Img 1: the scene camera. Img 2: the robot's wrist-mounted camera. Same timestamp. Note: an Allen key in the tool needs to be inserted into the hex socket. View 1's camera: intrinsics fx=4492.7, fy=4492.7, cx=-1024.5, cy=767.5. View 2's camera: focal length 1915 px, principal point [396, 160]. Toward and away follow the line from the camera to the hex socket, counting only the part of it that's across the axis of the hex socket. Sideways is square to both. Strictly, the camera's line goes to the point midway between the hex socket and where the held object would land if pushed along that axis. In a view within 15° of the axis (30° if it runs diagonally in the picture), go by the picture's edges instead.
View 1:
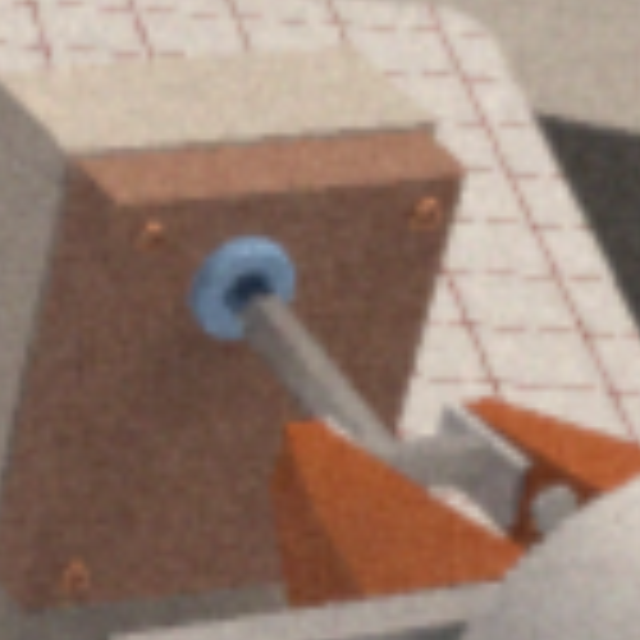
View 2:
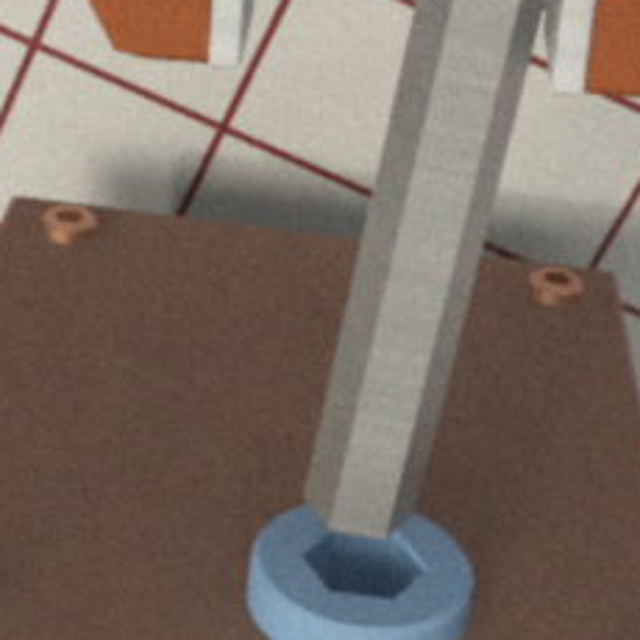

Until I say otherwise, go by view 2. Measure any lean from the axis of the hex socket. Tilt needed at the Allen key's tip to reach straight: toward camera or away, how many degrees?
Away, 2°

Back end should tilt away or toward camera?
toward

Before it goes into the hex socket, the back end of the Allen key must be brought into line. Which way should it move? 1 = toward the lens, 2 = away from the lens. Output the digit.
1

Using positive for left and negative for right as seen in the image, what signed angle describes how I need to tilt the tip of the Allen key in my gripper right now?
-4°

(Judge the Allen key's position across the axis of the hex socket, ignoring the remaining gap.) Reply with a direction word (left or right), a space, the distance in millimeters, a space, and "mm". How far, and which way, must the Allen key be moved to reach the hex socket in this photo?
right 1 mm

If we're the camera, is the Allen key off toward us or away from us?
away from us
